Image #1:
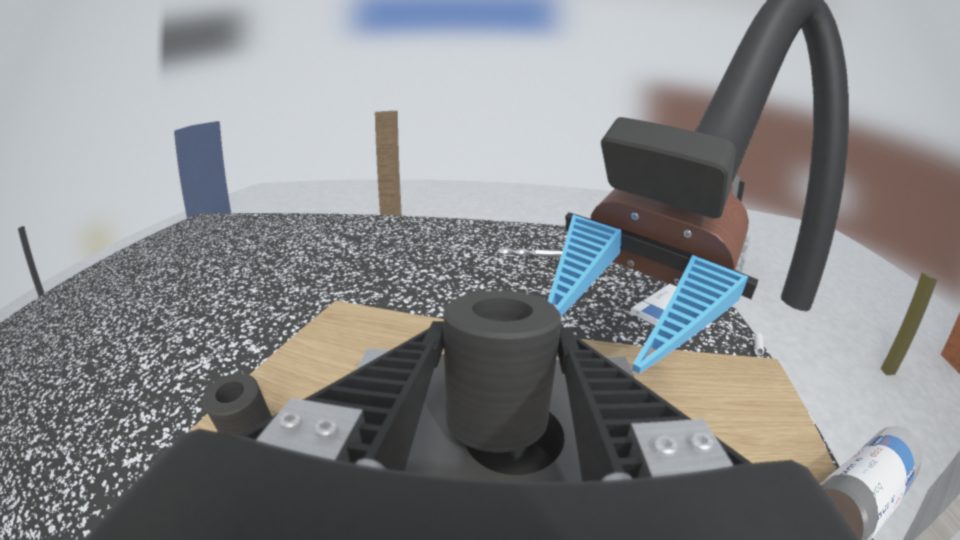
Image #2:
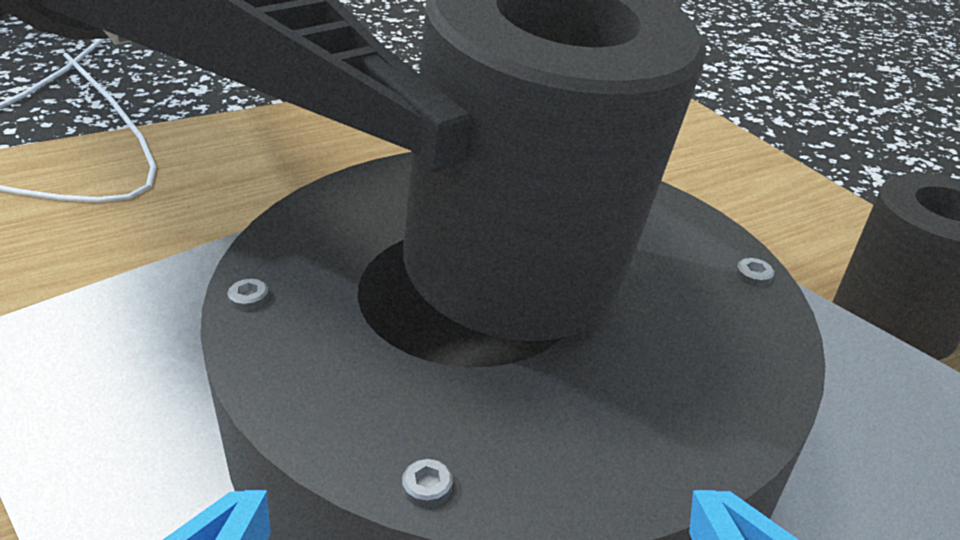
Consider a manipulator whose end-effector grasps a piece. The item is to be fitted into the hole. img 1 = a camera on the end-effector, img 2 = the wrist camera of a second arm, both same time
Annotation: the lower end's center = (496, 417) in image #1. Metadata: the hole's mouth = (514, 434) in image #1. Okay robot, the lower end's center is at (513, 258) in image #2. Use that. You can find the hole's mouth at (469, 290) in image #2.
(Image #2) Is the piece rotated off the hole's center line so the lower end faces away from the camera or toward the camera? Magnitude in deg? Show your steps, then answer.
If it were straight, the piece would be seen about 54° from end-on
It's seen about 49° from end-on
Its back end leans 54 - 49 = 5° toward the camera, so its lower end points away from the camera
Answer: away, 5°
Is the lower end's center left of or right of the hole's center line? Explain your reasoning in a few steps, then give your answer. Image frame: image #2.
Lower end at (513, 258), hole at (469, 290)
Gap along the axis ≈ 6.0 mm
Pushed straight in, it lands at (510, 284)
Its miss has a component of 41.3 px right
Scale that way ≈ 5.51 px/mm
Offset = 41.3 / 5.51 = 7.5 mm
Answer: right
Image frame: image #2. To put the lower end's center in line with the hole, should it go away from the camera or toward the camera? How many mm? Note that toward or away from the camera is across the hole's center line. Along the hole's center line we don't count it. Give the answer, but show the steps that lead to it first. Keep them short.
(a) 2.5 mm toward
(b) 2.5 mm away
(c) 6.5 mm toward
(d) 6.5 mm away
Image #2: lower end at (513, 258), hole at (469, 290)
Image #1: lower end at (496, 417), hole at (514, 434)
Let g be the gap along the axis, d the offset away from image #2's camera, and s the offset to the right in image #2
s ≈ 7.5 mm
In image #2 it looks 6.1 mm out along the axis: 0.79 g + 0.62 d - 0.02 s = 6.1
In image #1 it looks 5.9 mm out along the axis: 0.65 g - 0.59 d + 0.47 s = 5.9
Solving: g = 5.9 mm, d = 2.5 mm
Answer: a
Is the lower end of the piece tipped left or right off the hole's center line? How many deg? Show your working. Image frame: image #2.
Lower end at (513, 258)
30 mm back along its center line: (546, 112)
If it were straight, that would be at (529, 101)
The difference has a component of 17.5 px right
At about 6.53 px/mm, that's 17.5 / 6.53 = 2.7 mm
Its back end leans asin(2.7 / 30) = 5° that way, so its lower end points left
Answer: left, 5°
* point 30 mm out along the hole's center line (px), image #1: (520, 377)
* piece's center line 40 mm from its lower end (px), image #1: (501, 325)
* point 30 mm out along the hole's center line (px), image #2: (477, 140)
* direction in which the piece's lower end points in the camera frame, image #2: [-0.14, 0.73, 0.67]
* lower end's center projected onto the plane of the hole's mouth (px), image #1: (496, 427)
